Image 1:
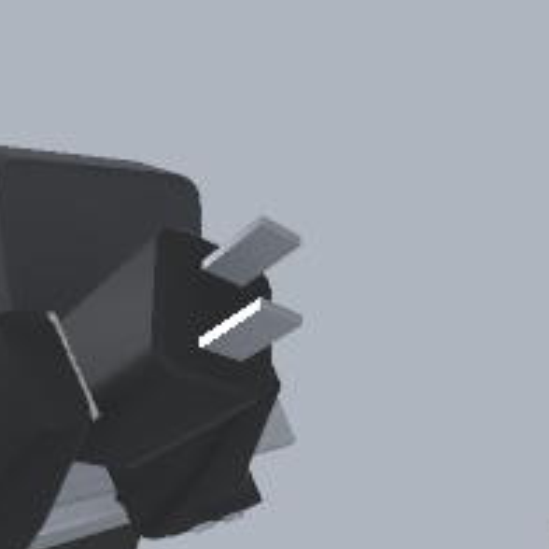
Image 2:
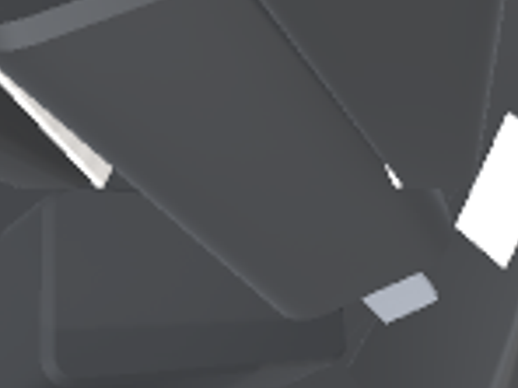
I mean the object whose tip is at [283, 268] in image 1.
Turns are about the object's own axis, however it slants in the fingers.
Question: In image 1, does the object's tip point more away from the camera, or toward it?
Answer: toward

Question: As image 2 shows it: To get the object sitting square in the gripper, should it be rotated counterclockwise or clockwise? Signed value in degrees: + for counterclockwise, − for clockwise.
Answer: -25

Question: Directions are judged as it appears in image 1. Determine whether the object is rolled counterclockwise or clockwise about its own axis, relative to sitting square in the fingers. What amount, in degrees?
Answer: 25° clockwise

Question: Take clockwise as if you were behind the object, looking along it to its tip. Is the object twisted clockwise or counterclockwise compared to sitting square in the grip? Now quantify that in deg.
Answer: 25° counterclockwise

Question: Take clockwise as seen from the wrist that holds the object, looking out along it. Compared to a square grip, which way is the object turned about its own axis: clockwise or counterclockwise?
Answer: counterclockwise
